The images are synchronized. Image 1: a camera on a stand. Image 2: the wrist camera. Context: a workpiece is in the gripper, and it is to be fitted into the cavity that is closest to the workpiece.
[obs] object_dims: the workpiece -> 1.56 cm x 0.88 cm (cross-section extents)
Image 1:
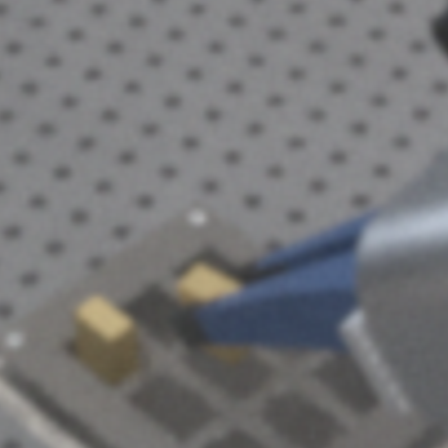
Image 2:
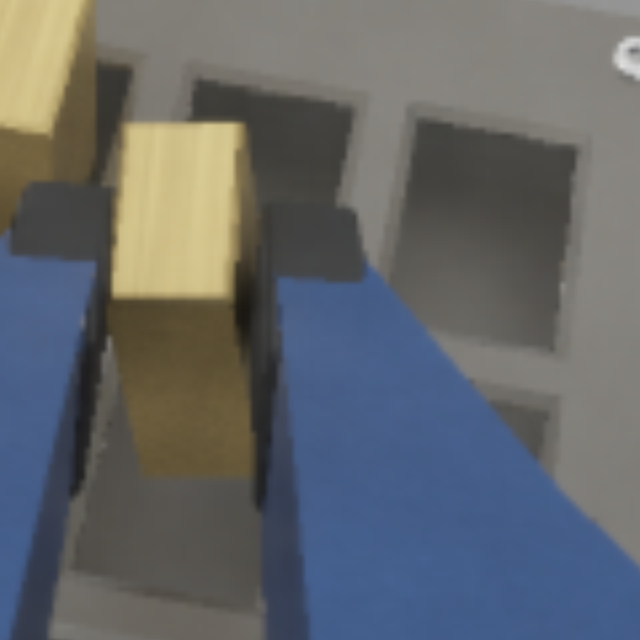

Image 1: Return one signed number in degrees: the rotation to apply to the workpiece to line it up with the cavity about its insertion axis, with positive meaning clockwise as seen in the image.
8
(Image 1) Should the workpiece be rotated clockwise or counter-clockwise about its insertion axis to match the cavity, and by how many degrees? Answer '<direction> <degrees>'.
clockwise 8
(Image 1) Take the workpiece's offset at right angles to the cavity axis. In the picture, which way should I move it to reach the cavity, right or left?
right
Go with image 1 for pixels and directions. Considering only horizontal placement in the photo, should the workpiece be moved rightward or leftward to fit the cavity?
It should be moved rightward.
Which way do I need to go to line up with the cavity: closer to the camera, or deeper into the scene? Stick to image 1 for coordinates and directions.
Closer to the camera.
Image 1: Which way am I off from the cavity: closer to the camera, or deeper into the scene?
Deeper into the scene.
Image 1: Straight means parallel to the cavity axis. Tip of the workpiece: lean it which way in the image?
Left
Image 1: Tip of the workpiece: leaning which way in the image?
Right
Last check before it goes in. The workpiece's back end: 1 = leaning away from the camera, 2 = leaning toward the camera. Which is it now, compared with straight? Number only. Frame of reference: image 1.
2
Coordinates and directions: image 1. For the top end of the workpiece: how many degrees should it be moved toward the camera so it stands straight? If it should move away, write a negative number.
-5°
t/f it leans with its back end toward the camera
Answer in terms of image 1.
true
